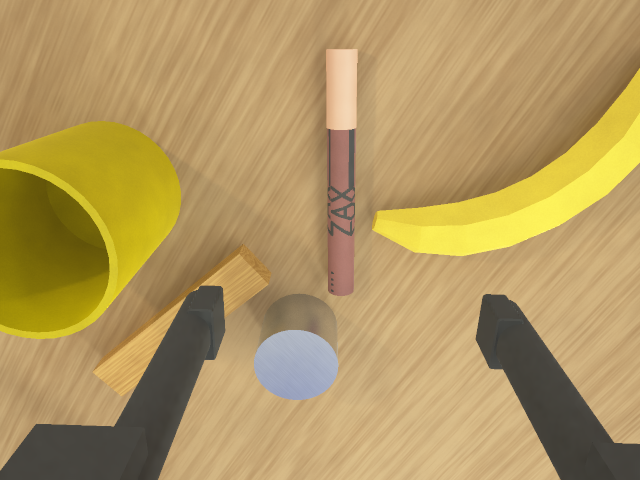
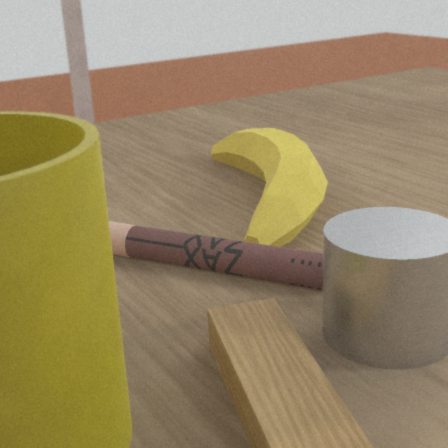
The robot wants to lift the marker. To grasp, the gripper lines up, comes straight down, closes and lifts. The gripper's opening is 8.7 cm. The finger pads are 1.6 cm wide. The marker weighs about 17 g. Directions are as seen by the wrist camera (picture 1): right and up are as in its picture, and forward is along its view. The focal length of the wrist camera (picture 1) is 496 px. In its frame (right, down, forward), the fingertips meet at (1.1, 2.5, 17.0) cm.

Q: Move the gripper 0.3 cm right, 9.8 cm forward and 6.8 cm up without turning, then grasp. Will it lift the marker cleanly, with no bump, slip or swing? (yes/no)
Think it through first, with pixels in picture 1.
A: Open fingertips: (264, 158) and (425, 162)
Their height above the table: 1.9 cm
Way in: clear.
Between the pads: nothing. They close 0.2 cm short of it.
Answer: no

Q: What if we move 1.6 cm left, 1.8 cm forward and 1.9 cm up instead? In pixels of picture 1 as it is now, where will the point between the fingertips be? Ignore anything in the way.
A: (305, 256)

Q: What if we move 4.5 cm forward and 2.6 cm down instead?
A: (344, 357)
